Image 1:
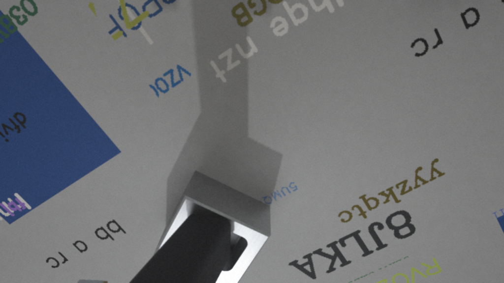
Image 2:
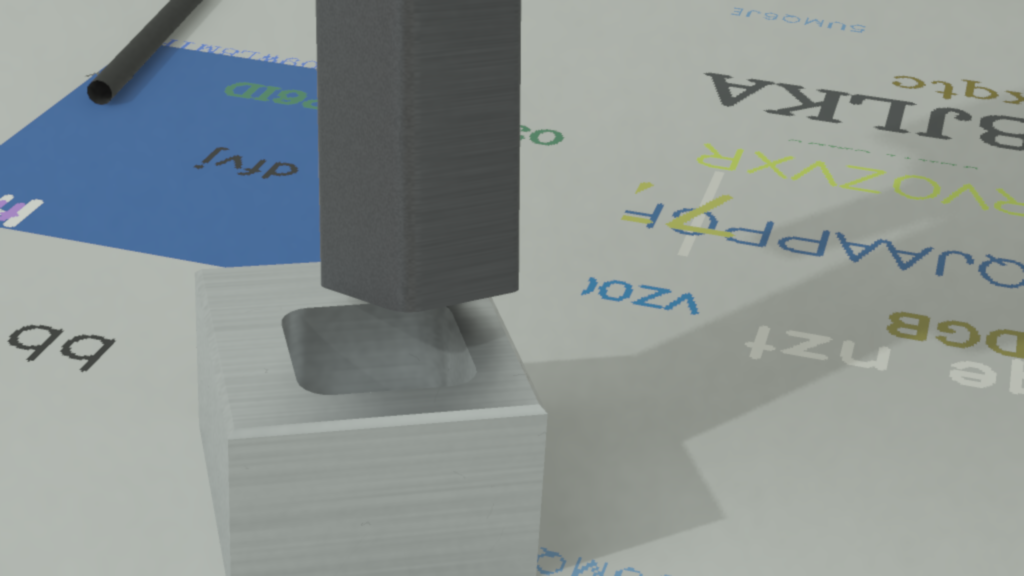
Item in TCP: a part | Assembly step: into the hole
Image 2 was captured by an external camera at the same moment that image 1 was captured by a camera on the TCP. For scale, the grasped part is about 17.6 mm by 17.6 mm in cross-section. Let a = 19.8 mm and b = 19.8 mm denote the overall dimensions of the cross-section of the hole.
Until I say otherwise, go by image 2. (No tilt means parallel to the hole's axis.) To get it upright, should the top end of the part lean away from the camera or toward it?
toward
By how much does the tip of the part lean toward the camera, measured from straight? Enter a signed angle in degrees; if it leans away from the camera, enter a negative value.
14°
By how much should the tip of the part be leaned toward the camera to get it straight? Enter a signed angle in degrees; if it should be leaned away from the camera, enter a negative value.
-14°
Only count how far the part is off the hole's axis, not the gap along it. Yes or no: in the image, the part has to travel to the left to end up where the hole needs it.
Yes
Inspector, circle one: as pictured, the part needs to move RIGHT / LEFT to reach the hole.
Left
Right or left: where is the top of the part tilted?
left
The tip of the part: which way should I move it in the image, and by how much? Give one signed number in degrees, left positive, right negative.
2°
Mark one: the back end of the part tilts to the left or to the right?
left
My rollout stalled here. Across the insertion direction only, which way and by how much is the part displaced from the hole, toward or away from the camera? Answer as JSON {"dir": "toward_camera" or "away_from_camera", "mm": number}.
{"dir": "away_from_camera", "mm": 7.5}
